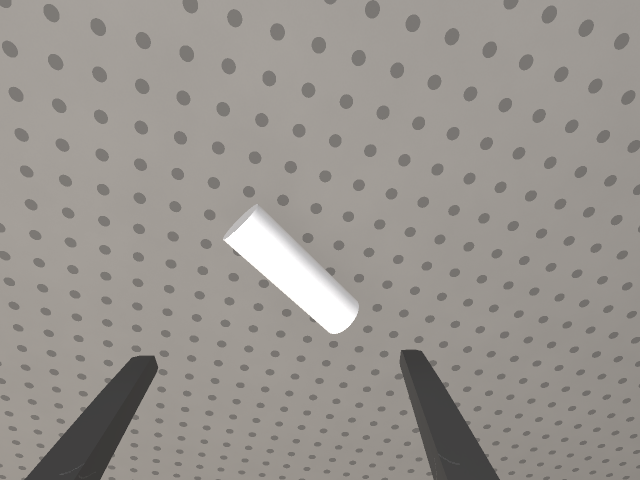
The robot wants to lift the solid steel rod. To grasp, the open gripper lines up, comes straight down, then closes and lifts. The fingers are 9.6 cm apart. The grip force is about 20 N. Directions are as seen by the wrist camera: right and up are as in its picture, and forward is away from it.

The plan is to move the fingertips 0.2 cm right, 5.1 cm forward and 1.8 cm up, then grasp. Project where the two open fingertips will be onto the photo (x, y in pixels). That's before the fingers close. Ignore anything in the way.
[207, 292] and [379, 289]

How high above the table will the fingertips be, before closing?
3.6 cm

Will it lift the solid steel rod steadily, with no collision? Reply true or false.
false
